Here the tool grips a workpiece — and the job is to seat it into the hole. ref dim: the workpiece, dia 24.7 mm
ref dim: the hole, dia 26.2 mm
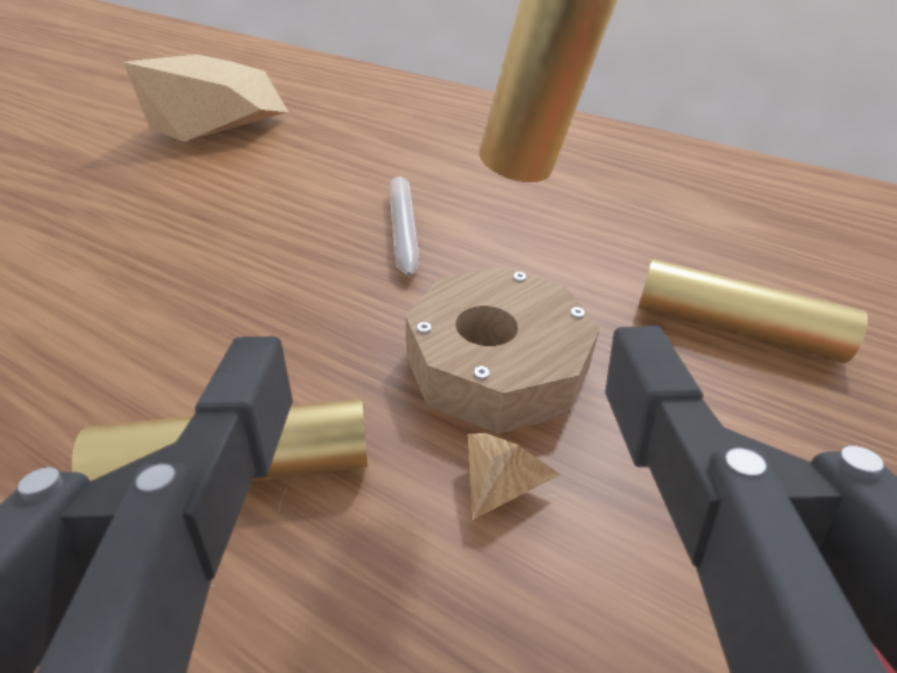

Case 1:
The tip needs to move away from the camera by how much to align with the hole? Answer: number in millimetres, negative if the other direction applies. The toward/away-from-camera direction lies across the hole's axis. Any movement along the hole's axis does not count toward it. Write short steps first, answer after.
Tip at x=515, y=160, hole at x=486, y=325
Gap along the axis ≈ 74.5 mm
Pushed straight in, it lands at x=495, y=333
Its miss has a component of 7.6 px toward the camera
Scale that way ≈ 1.57 px/mm
Offset = 7.6 / 1.57 = 4.8 mm
=> +4.8
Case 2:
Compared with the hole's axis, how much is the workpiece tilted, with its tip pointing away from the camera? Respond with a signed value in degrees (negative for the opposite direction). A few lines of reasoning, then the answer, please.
If it were straight, the workpiece would be seen about 66° from end-on
It's seen about 62° from end-on
Its top leans 66 - 62 = 4° toward the camera, so its tip points away from the camera
=> +4
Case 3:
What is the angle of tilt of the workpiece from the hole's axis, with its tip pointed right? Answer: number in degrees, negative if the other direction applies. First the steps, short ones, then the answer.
Tip at x=515, y=160
30 mm back along its center line: x=545, y=68
If it were straight, that would be at x=527, y=61
The difference has a component of 19.0 px right
At about 3.48 px/mm, that's 19.0 / 3.48 = 5.5 mm
Its top leans asin(5.5 / 30) = 11° that way, so its tip points left
=> -11
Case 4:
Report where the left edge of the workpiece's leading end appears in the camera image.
x=479, y=150
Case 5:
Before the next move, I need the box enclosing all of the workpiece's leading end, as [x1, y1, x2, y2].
[478, 139, 552, 182]
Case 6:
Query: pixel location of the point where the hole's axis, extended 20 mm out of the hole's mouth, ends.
x=490, y=286
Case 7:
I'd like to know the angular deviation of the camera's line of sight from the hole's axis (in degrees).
50
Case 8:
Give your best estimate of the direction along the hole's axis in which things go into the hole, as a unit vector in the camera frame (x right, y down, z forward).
[-0.03, 0.75, 0.66]
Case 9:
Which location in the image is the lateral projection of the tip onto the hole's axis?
x=503, y=152
